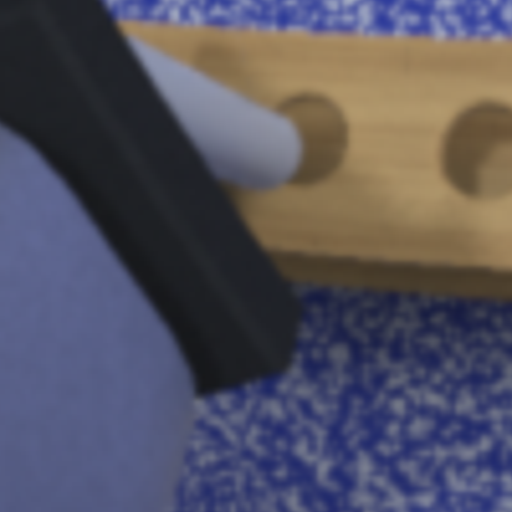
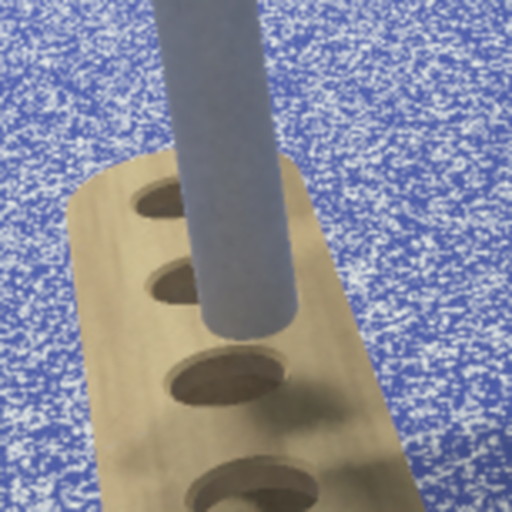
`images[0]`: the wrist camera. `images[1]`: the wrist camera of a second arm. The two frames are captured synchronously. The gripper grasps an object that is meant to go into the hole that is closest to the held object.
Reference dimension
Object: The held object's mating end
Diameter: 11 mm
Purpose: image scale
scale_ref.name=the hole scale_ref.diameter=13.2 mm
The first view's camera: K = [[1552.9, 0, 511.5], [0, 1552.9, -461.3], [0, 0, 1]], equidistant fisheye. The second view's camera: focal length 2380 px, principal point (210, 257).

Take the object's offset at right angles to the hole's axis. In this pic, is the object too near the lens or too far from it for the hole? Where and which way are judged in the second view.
Too near
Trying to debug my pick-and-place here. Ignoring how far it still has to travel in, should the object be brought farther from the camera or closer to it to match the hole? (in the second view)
Farther
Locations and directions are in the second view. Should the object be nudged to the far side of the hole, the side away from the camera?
Yes
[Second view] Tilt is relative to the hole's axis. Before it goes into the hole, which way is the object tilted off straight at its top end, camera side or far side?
Camera side
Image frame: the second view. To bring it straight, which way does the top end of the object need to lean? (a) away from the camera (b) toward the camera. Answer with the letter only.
a
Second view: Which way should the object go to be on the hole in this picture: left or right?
left
